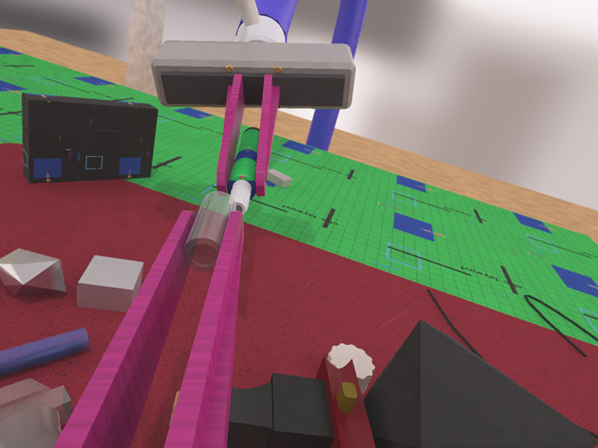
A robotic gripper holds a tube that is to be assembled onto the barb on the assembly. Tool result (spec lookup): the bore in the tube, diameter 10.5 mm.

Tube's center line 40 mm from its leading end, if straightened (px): [203, 255]
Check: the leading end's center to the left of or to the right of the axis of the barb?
Left
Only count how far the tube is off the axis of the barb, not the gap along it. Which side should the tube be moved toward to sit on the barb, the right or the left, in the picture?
right
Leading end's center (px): [219, 206]
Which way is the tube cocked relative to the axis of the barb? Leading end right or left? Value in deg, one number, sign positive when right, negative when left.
0.0
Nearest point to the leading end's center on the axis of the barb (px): [236, 214]
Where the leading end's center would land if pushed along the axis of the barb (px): [220, 201]
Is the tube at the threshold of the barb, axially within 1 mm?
No
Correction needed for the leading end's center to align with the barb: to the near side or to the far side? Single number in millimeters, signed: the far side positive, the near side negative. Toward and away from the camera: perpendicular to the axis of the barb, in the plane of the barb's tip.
2
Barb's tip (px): [237, 209]
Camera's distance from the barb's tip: 19.7 cm
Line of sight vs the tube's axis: 28.8°
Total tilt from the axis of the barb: 0.0°
